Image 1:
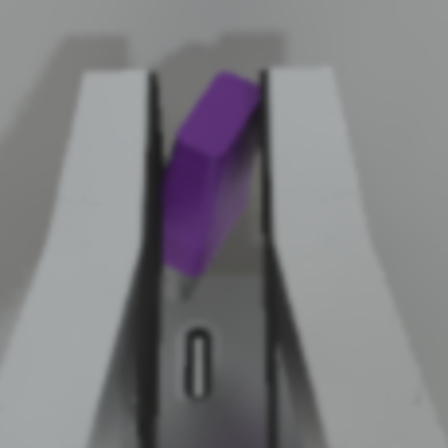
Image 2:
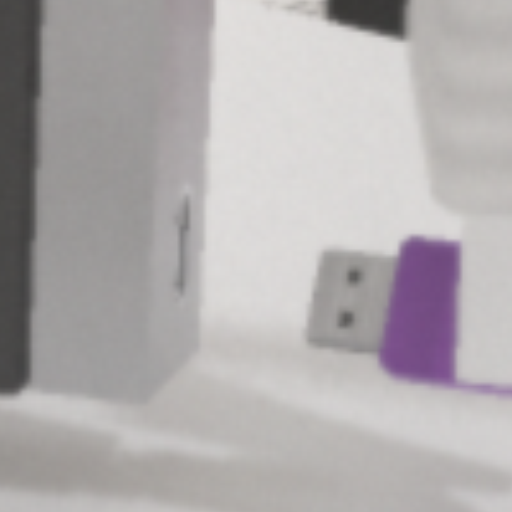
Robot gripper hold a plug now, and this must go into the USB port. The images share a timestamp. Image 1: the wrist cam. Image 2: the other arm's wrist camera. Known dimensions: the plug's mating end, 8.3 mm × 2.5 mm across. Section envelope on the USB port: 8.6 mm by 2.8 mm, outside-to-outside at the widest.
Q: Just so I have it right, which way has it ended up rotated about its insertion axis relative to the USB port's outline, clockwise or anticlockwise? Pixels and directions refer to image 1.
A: Clockwise
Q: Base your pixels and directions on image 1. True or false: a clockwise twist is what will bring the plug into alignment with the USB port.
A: False
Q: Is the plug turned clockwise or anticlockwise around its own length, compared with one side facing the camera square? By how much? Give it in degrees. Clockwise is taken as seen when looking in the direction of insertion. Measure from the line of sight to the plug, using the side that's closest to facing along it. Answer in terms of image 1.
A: 18° clockwise
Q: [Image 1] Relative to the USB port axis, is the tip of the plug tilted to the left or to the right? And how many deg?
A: 8° left
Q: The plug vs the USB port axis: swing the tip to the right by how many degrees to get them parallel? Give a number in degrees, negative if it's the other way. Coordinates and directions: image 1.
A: 8
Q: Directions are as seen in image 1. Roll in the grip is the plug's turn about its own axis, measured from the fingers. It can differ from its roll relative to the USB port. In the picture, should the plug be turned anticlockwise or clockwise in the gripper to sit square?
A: anticlockwise
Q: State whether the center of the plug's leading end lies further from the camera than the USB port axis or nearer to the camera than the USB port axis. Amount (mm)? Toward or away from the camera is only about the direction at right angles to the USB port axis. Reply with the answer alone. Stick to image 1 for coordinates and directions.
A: 3 mm further
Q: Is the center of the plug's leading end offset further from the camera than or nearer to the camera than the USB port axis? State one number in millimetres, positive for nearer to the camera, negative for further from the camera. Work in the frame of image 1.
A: -3
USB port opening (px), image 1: (198, 363)
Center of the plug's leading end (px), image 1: (191, 271)
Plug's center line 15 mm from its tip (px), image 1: (208, 176)
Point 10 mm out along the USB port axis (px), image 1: (194, 306)
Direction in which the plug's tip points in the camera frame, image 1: [-0.11, 0.71, 0.70]
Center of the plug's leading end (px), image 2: (316, 296)
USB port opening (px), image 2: (182, 246)
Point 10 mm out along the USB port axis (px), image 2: (301, 258)
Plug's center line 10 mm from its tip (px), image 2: (433, 312)
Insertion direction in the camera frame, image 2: [-0.97, -0.08, 0.24]
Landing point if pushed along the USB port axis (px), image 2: (182, 282)
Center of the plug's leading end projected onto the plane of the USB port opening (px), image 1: (195, 336)
